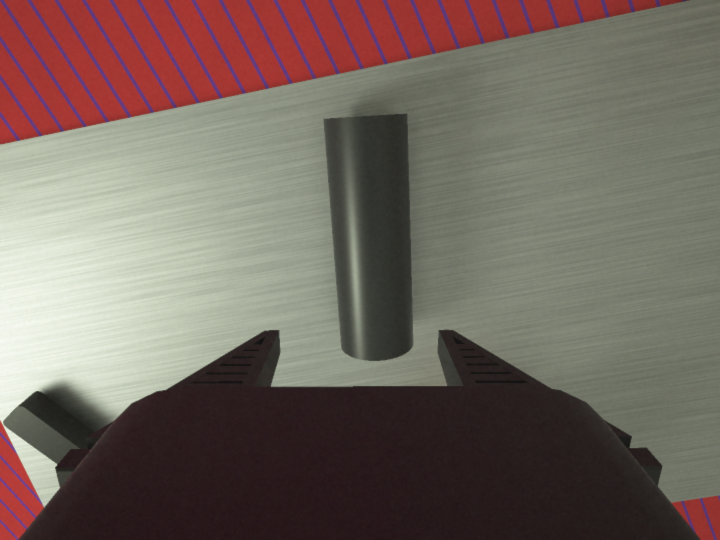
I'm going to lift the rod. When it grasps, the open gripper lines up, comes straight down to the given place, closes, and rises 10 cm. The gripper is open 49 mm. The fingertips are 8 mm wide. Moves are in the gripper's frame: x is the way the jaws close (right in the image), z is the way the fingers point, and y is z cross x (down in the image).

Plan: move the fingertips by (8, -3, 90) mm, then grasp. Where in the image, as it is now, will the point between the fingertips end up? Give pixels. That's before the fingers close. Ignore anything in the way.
(375, 252)

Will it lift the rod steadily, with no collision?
No.
